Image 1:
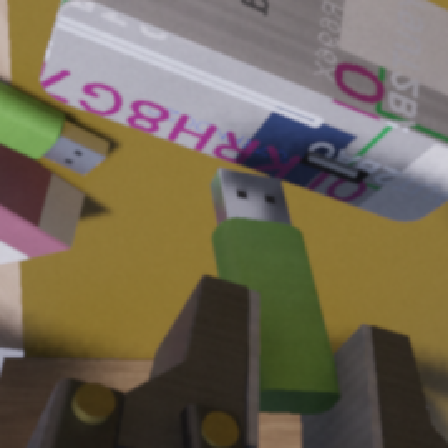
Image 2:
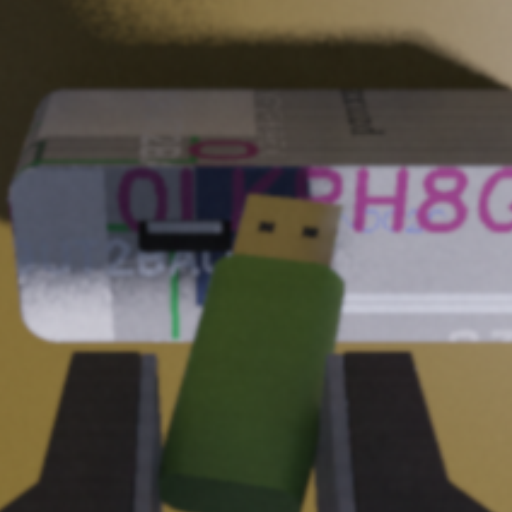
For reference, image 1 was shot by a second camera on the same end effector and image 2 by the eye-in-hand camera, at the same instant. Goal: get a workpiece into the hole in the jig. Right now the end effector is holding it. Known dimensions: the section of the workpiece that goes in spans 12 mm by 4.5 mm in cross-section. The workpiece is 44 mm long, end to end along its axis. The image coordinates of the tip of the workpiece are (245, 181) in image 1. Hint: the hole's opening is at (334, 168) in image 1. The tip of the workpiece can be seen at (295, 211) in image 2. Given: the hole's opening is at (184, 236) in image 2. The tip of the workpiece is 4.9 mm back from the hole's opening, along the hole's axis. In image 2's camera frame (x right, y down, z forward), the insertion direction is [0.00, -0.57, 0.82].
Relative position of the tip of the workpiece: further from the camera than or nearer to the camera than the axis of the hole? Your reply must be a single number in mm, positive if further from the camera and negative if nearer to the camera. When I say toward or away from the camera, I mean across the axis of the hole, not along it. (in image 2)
-5.3
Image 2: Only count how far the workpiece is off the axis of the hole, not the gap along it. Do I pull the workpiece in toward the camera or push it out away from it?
Push it out away from the camera, 5.3 mm.
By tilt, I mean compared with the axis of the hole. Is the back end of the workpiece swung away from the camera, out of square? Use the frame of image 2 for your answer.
Yes
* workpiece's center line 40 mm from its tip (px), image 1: (288, 380)
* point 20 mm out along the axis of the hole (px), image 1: (322, 270)
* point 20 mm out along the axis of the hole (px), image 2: (180, 314)
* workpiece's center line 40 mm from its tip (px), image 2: (234, 471)
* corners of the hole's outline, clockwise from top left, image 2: (137, 219), (231, 219), (231, 252), (138, 252)
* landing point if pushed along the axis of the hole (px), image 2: (293, 194)
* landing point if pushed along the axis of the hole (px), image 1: (249, 157)
